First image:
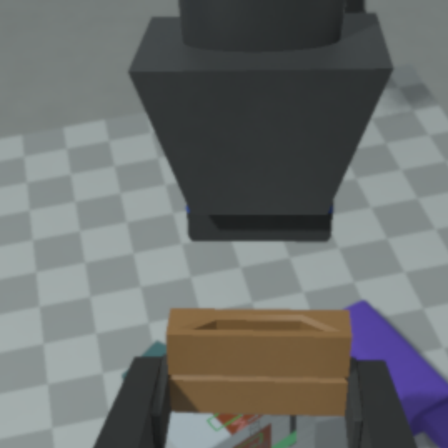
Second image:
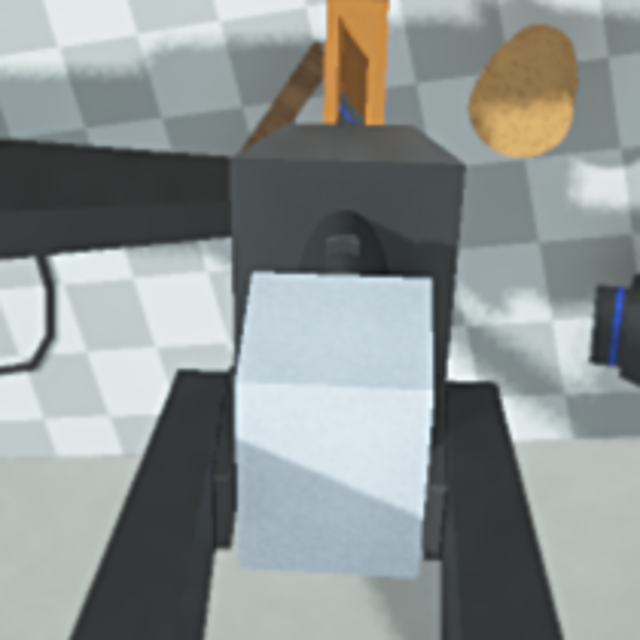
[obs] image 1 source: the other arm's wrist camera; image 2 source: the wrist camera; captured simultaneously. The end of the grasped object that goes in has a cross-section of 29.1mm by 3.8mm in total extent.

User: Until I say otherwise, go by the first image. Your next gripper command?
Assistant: It's lined up and straight, so slide it straight in.
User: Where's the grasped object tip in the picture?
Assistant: (259, 237)
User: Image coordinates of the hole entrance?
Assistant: (258, 322)
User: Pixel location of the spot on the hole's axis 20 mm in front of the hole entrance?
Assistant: (259, 242)
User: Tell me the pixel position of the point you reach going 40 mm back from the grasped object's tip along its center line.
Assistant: (261, 32)
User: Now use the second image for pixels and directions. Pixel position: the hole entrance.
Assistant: (353, 111)
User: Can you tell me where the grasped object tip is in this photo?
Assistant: (350, 168)
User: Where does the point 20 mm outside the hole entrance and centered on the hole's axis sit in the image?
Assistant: (350, 164)
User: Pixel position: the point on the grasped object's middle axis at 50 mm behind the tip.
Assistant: (339, 338)
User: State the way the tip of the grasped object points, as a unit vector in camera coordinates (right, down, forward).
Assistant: [0.10, -0.60, 0.79]
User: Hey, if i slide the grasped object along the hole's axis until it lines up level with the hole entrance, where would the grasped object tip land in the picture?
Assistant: (353, 111)
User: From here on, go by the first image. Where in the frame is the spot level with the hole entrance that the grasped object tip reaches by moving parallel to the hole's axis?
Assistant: (258, 322)
